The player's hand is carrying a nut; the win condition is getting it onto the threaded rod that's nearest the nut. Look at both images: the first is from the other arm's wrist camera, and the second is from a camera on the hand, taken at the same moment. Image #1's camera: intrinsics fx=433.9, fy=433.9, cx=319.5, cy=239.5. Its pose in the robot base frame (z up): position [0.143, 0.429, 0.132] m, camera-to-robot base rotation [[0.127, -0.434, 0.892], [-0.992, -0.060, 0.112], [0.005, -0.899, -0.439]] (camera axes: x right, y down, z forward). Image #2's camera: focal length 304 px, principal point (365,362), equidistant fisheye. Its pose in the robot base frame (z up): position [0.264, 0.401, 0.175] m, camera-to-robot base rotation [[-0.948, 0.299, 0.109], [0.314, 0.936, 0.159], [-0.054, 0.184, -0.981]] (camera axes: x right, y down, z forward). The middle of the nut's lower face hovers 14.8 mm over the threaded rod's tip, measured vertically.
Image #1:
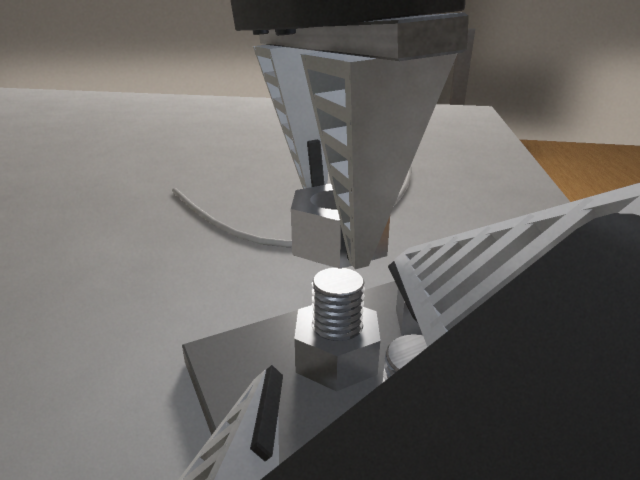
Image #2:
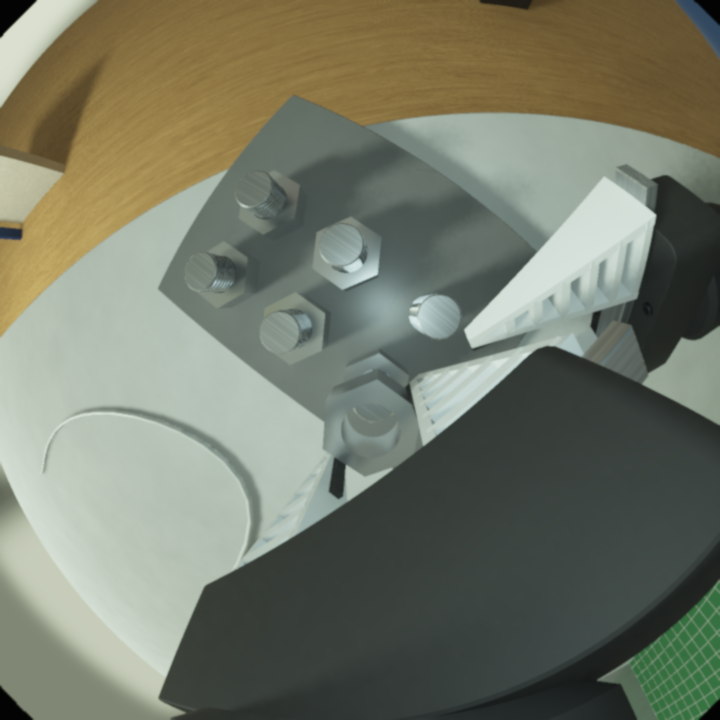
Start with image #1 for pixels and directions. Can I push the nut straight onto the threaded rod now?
Yes. It's lined up and straight, so guide it straight on.
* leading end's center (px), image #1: (339,244)
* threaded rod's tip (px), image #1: (338,279)
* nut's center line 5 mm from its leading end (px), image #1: (339,231)
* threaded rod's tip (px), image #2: (373,402)
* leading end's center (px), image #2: (372,413)
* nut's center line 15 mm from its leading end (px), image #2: (370,429)
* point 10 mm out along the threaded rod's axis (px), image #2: (372,409)
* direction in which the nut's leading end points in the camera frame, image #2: [0.06, -0.20, 0.98]
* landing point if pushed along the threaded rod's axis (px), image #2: (373,402)
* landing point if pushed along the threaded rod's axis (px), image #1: (338,279)

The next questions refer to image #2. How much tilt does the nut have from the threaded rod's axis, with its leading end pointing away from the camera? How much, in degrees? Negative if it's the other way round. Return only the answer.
-1
